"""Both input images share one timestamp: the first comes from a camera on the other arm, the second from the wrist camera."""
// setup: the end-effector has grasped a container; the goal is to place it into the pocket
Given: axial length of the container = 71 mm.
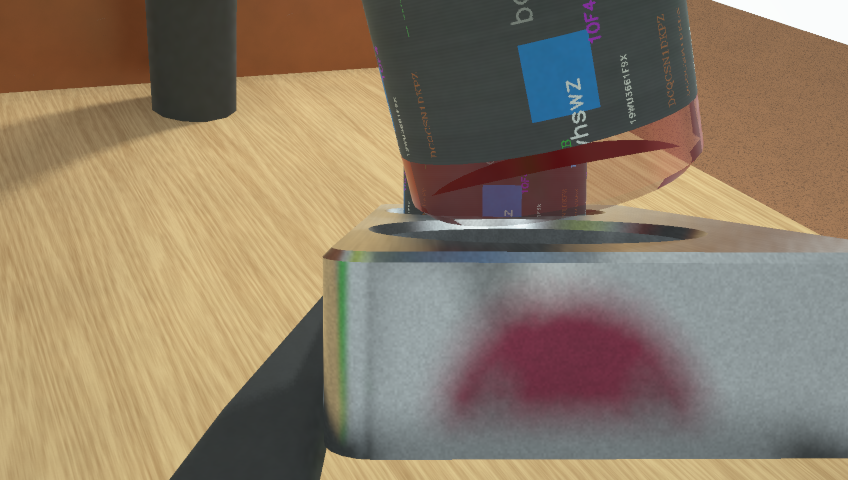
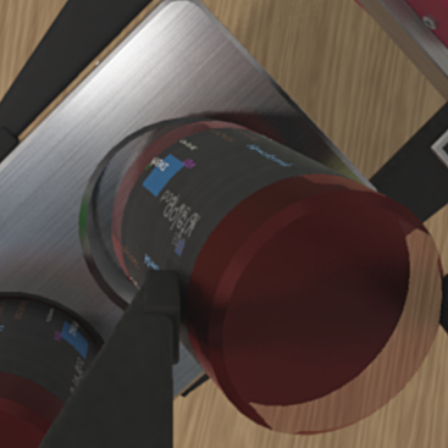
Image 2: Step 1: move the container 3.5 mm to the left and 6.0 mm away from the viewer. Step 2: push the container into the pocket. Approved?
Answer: Not yet. Swing the container's rear end 19 deg to the left and 3 deg toward the viewer, pivoting on its leading end. Then make that move, and guide it straight in.
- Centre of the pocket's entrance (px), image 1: [532, 228]
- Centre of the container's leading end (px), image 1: [553, 178]
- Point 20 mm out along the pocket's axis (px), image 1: [534, 119]
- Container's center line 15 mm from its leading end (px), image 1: [538, 94]
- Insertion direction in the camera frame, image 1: [0.00, 1.00, 0.09]
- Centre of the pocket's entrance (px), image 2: [190, 228]
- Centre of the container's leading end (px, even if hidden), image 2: [202, 215]
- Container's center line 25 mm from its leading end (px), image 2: [240, 245]
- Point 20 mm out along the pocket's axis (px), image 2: [192, 251]
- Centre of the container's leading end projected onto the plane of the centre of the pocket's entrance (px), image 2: [201, 205]
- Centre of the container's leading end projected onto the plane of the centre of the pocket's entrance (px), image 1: [552, 231]
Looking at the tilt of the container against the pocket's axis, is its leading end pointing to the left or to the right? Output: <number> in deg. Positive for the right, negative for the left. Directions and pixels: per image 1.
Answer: +11
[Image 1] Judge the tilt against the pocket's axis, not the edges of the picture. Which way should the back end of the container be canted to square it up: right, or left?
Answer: It should be canted right.
